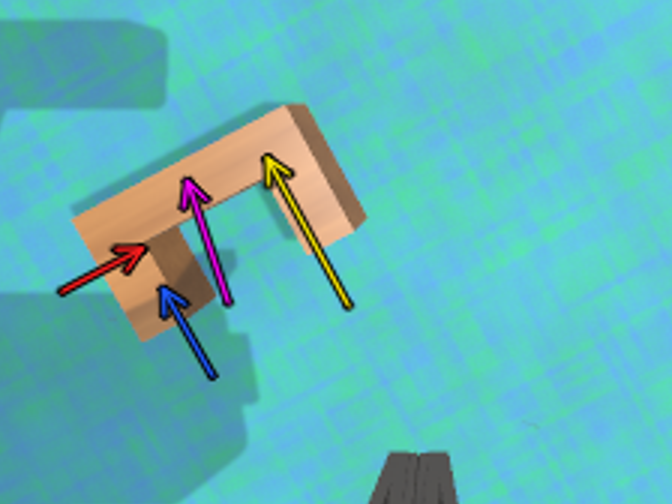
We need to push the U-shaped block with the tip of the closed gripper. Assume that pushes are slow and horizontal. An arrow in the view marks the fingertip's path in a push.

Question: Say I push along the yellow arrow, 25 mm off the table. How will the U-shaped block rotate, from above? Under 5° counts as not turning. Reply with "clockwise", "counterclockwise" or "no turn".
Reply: counterclockwise
